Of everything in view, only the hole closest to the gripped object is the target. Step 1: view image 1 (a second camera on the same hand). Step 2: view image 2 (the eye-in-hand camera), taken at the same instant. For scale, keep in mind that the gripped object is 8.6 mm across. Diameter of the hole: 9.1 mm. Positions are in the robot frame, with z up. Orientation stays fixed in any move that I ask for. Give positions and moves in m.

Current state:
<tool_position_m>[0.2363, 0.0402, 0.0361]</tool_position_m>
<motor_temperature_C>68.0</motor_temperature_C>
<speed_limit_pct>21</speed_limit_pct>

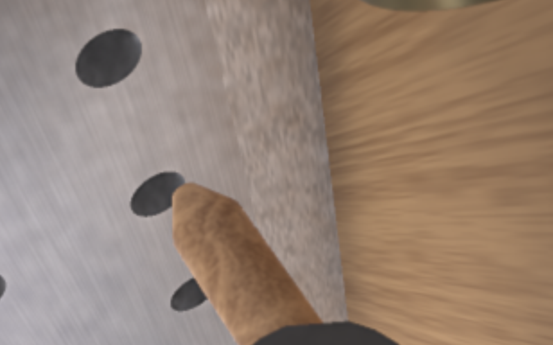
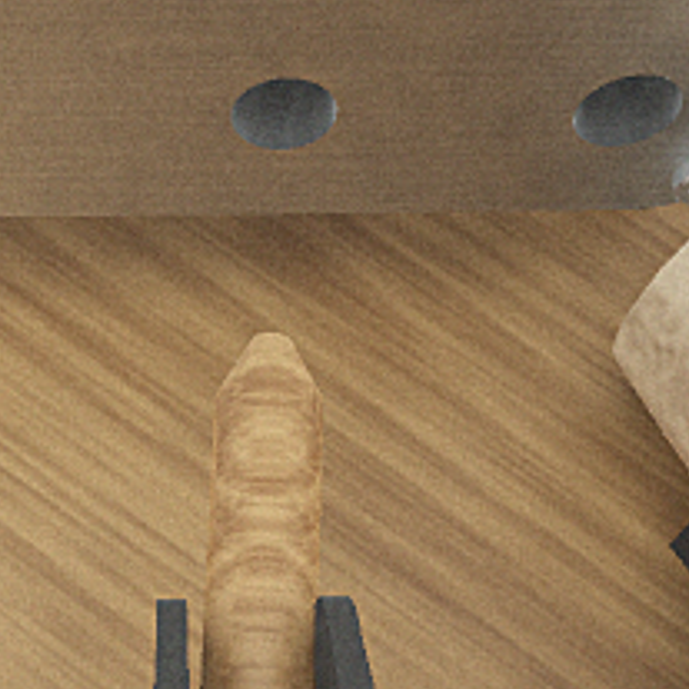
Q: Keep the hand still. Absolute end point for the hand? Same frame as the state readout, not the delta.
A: [0.2363, 0.0402, 0.0361]
